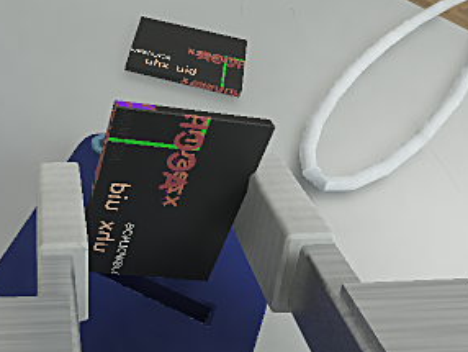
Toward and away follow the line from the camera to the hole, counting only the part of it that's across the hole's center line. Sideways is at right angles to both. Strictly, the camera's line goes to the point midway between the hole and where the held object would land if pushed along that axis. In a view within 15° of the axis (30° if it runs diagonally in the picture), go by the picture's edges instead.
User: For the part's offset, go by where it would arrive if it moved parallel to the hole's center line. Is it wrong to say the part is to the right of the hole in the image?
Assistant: Yes
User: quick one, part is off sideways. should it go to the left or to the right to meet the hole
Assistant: to the right
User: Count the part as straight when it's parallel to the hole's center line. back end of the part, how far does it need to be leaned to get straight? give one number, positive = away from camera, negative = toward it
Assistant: -16°
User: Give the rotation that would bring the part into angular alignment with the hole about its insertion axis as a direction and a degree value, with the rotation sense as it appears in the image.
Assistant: clockwise 29 deg
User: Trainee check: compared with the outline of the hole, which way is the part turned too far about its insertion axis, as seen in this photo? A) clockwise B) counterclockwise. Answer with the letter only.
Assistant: B
